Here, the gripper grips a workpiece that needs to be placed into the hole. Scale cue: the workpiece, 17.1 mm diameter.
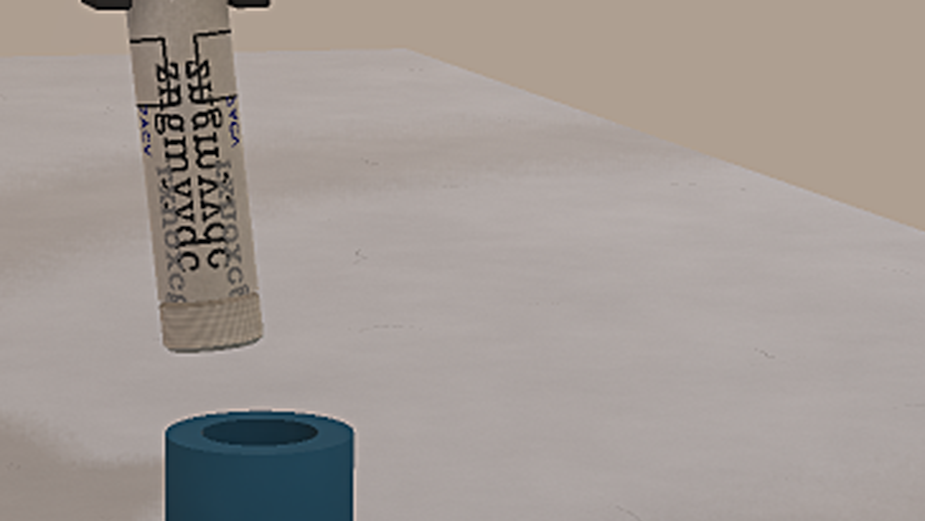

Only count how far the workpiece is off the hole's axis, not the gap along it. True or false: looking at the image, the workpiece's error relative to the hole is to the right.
False
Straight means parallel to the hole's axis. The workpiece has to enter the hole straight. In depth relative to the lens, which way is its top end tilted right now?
Away from the lens
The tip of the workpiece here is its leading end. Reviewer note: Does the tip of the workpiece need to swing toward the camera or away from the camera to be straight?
The tip needs to swing 4° away from the camera.
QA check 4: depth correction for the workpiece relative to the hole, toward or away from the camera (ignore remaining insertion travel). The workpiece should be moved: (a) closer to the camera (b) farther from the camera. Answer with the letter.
a
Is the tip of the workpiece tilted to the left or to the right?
The tip is tilted to the right.
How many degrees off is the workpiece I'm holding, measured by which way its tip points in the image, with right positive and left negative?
6°
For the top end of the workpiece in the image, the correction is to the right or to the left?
right
